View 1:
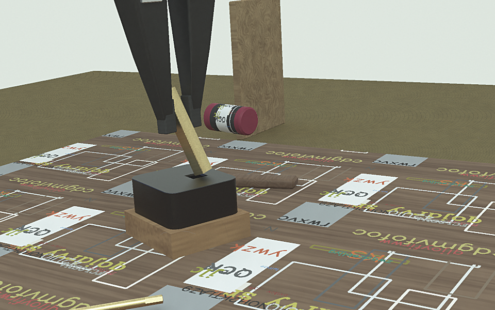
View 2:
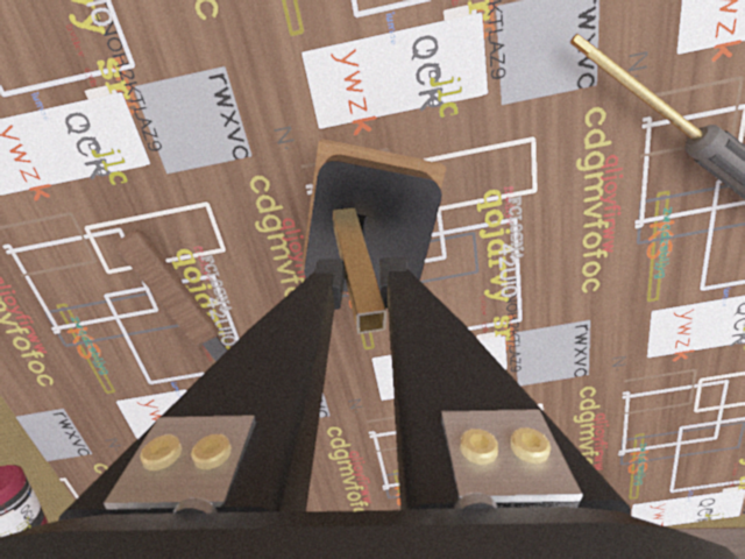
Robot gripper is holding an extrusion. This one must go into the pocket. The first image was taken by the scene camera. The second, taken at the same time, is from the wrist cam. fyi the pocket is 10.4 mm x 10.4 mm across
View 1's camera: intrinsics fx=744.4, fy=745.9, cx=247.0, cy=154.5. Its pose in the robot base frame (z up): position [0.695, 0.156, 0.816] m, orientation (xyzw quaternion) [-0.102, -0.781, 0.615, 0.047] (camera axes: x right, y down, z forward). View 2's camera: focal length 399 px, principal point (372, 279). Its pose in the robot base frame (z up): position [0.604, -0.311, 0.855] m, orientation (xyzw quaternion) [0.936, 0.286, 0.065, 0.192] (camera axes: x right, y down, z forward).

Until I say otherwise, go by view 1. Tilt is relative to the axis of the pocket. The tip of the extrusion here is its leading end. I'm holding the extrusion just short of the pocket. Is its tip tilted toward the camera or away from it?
Toward the camera.
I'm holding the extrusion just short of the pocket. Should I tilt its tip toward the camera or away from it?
Away from the camera.
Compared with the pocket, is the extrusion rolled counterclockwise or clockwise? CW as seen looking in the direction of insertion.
counterclockwise
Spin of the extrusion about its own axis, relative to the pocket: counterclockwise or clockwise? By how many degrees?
counterclockwise, 13°
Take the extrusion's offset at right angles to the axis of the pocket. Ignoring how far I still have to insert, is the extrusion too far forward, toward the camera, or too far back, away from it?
It's too far forward.
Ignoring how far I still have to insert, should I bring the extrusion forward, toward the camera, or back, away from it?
I should bring it back.
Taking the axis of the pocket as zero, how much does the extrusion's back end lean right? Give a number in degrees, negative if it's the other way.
-20
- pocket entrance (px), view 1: (196, 175)
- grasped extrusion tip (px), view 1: (203, 171)
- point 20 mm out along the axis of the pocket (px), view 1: (194, 148)
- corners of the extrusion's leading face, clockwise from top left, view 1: (194, 175), (203, 170), (212, 167), (203, 173)
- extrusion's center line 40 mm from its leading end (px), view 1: (180, 121)
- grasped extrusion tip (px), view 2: (344, 218)
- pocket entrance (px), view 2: (352, 226)
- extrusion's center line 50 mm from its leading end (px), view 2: (364, 294)
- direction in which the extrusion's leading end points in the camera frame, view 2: [-0.20, -0.66, 0.73]
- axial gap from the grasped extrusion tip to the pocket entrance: 2.5 mm
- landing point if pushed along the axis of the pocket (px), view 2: (344, 217)
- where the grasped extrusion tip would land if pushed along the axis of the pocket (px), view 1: (203, 175)
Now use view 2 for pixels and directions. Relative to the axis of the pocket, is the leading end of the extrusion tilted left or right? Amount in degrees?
left, 14°
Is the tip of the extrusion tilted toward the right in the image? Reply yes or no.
no
